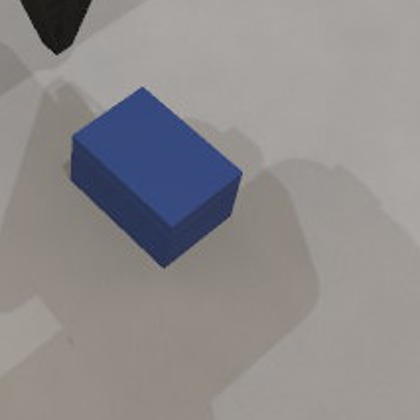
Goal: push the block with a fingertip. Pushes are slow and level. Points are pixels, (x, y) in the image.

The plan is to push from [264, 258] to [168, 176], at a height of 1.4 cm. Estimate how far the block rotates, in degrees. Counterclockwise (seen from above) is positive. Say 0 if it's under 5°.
0
